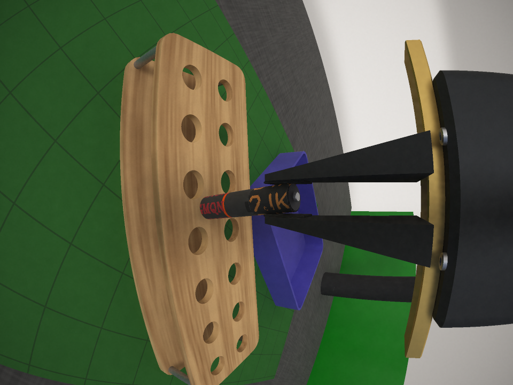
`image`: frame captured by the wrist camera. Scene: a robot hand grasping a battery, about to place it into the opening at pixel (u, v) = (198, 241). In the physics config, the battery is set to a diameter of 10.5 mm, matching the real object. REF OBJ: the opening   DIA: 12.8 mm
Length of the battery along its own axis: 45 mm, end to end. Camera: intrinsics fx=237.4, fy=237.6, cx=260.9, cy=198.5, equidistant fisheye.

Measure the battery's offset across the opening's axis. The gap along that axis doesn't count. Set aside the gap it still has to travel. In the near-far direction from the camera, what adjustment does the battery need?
Move it nearer the camera.

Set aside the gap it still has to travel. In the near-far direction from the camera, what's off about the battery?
It's too far from the camera.

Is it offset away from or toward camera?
Away

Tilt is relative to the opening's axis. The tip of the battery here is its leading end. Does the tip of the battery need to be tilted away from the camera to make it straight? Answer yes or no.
no

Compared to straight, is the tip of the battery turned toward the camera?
No

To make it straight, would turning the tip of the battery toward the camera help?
Yes

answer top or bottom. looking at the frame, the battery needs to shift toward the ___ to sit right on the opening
bottom

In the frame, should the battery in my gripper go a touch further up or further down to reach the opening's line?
down

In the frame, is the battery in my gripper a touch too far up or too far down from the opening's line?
up

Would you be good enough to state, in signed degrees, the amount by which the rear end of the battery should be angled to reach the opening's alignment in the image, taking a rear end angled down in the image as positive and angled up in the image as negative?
+5°

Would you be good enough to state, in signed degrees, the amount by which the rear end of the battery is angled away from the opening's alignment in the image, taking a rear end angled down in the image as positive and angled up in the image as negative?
-5°
